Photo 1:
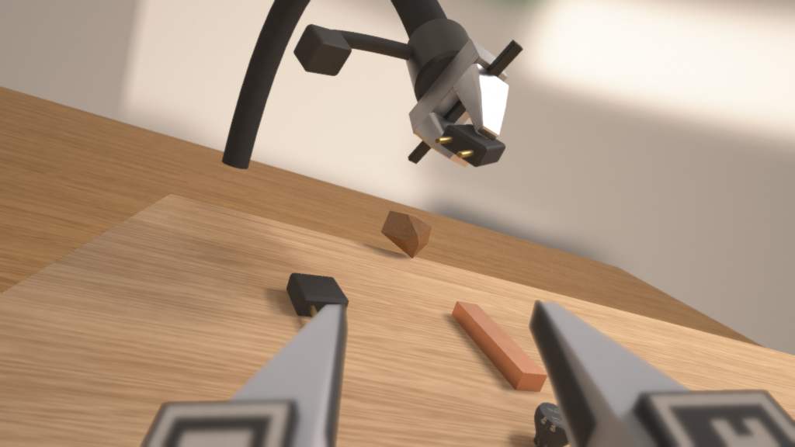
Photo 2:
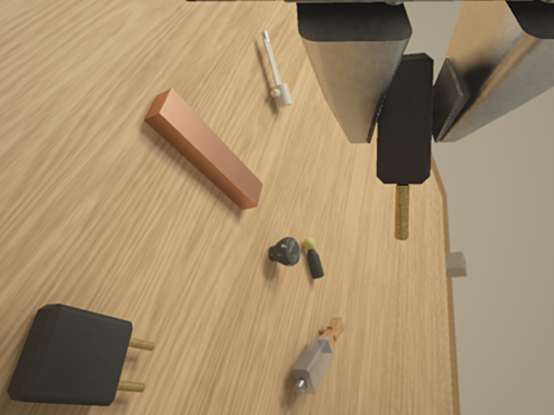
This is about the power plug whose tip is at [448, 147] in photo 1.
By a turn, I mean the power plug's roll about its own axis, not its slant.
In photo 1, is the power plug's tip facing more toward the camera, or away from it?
Toward
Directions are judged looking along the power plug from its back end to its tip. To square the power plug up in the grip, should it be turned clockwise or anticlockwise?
Anticlockwise
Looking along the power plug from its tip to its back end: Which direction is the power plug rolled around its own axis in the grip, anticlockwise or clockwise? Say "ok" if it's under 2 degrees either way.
Anticlockwise
